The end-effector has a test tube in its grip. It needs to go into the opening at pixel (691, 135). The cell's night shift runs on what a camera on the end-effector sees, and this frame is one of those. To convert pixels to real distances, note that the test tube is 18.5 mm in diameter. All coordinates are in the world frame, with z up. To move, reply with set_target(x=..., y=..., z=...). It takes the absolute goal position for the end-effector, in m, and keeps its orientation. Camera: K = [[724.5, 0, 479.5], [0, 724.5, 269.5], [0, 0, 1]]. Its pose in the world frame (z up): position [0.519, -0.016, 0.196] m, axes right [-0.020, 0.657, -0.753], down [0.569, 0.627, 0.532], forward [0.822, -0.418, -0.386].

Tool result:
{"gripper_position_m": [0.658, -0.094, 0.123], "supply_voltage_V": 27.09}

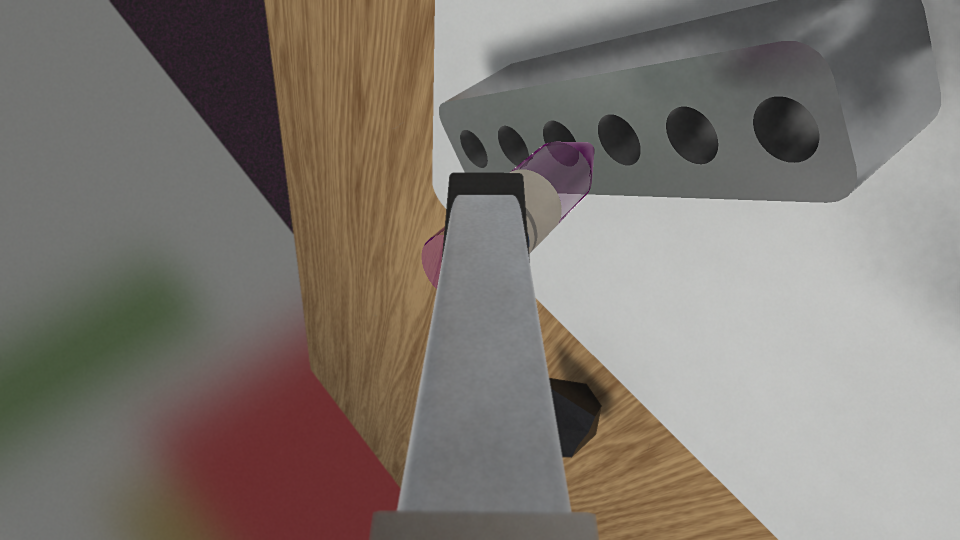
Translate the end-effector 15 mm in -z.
set_target(x=0.658, y=-0.094, z=0.108)
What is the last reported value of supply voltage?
27.09 V
